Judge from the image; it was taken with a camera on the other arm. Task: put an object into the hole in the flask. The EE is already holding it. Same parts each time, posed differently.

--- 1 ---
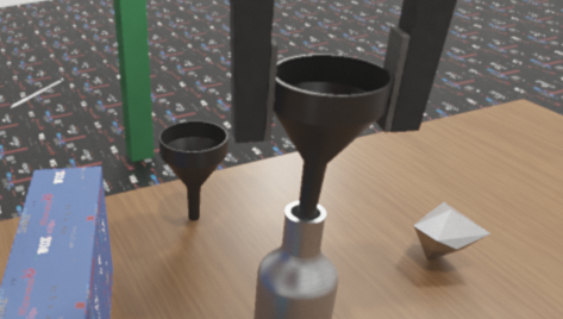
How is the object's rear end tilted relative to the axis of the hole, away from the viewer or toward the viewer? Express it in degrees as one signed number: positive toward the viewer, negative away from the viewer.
-0.9
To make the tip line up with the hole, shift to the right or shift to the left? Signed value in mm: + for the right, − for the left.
-0.5
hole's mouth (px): (305, 211)
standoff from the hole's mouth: 0.5 mm

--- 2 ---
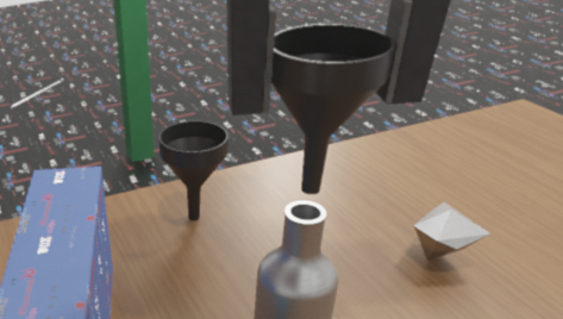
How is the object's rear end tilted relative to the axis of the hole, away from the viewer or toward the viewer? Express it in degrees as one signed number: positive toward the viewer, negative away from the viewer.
-0.2
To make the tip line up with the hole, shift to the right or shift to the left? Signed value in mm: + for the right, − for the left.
-0.8
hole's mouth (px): (305, 211)
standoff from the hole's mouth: 10.8 mm

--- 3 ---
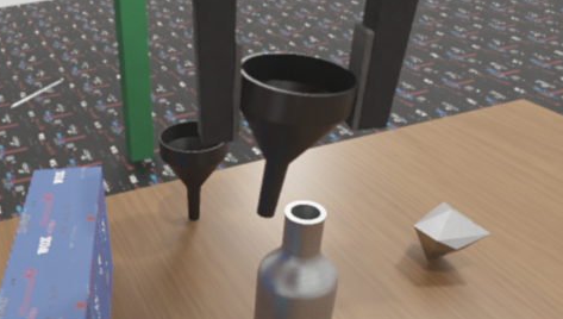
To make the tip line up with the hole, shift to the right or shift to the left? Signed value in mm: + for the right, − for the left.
14.5
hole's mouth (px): (305, 211)
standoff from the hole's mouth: 3.1 mm

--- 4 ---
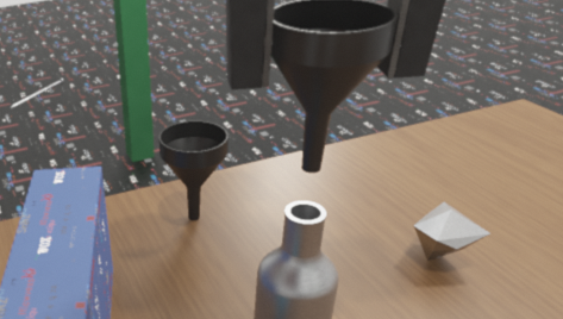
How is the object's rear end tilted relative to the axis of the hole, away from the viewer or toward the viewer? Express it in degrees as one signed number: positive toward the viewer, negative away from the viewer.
0.0
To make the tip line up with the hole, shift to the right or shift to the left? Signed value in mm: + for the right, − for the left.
0.0
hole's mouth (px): (305, 211)
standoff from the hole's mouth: 19.2 mm

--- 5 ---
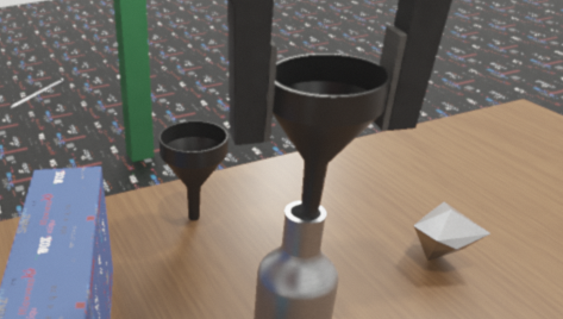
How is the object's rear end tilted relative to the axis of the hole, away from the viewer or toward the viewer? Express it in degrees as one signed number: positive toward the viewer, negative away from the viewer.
0.0
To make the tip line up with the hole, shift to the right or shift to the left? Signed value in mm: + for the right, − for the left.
-1.4
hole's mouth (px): (305, 211)
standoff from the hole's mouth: 0.6 mm

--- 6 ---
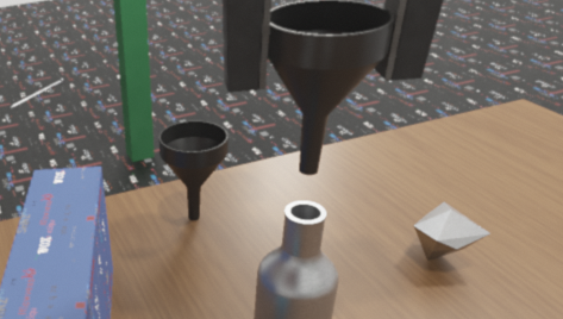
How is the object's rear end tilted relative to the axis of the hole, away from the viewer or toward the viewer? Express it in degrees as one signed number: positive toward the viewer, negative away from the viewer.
0.0
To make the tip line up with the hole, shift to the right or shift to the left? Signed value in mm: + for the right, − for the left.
0.8
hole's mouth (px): (305, 211)
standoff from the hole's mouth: 18.8 mm

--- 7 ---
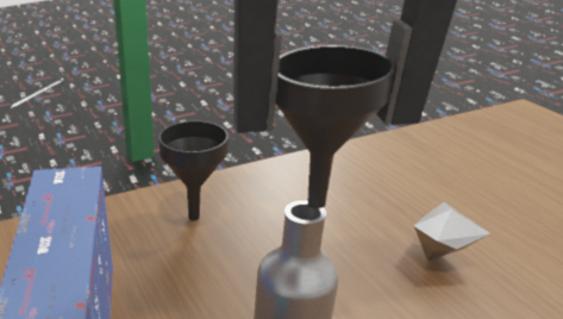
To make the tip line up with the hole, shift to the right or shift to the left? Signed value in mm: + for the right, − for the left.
-3.6
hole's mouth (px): (305, 211)
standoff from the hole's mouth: 2.1 mm

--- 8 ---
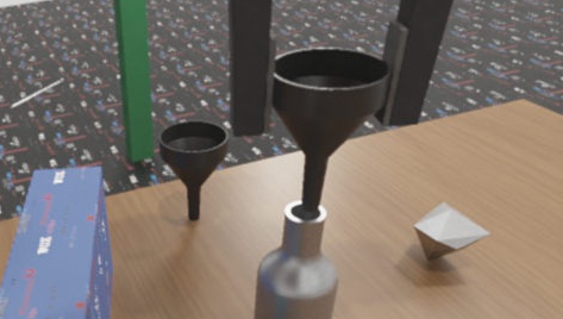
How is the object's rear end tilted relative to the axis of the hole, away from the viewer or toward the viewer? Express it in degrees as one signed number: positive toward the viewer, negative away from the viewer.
-0.2
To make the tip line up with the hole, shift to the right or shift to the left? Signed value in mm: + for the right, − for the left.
-1.5
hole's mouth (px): (305, 211)
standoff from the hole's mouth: 2.1 mm
